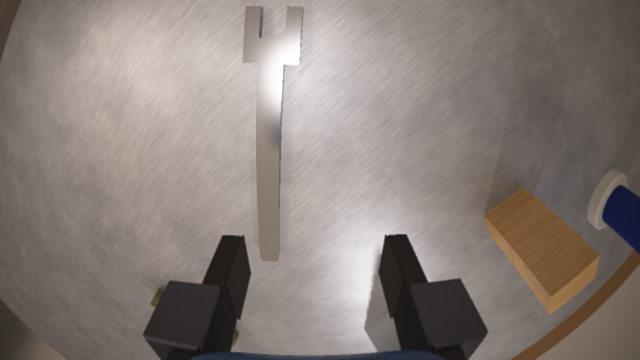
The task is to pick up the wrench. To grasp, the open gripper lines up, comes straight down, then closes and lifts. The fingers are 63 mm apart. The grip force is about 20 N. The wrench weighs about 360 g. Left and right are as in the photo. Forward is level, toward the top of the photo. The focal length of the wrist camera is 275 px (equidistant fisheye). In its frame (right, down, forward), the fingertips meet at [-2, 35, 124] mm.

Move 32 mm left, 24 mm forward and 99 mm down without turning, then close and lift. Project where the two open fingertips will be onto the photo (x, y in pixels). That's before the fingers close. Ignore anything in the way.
[231, 143] and [313, 141]

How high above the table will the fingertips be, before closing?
6 mm

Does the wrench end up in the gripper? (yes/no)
yes

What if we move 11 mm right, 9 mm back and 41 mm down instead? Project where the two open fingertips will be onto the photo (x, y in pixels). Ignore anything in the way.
[280, 222] and [382, 220]

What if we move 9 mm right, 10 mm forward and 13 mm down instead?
[267, 223] and [395, 222]

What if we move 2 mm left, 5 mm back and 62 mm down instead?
[265, 200] and [359, 200]

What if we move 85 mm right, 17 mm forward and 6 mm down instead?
[427, 214] and [523, 208]

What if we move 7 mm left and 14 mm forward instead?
[229, 231] and [370, 231]

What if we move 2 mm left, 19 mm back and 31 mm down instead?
[259, 246] and [364, 245]

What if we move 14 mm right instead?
[277, 255] and [409, 252]
